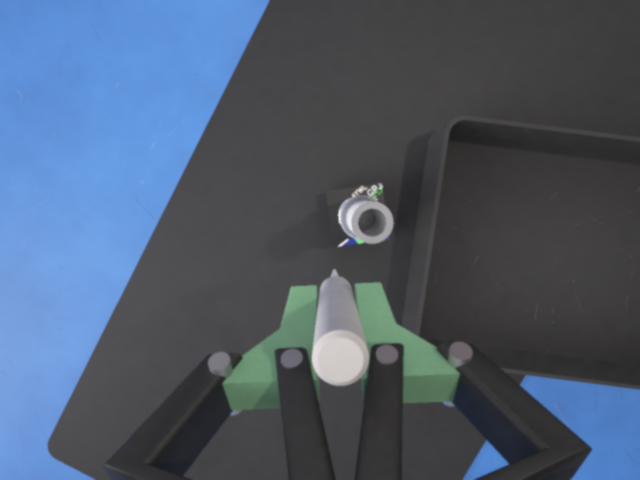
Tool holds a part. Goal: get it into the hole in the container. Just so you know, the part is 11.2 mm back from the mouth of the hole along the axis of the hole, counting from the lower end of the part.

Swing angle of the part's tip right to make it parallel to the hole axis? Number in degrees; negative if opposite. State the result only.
+0.3
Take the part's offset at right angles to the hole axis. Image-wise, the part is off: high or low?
Low
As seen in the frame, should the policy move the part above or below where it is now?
Above
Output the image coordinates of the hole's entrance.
x=372, y=222
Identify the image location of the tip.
x=334, y=270
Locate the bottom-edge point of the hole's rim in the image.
x=372, y=236
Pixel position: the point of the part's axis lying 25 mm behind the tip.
x=335, y=281
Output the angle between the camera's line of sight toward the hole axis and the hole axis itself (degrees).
5.9
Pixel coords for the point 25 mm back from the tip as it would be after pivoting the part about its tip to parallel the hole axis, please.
x=334, y=282
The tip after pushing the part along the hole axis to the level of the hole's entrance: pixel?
x=334, y=266
